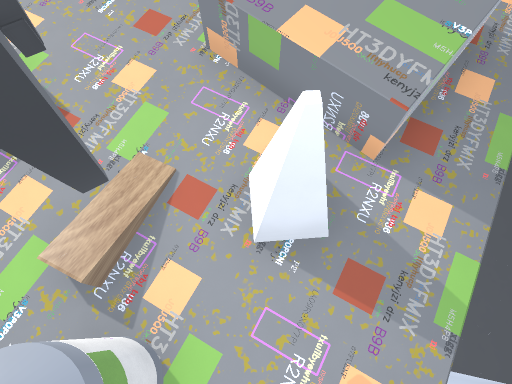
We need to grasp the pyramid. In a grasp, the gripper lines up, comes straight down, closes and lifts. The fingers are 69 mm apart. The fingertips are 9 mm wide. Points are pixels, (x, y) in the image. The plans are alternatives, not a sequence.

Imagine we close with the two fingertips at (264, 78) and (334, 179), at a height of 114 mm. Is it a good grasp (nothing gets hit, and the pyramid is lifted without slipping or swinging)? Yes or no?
No

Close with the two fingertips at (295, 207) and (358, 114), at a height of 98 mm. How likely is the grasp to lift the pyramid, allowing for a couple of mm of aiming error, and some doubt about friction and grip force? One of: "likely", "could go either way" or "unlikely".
could go either way
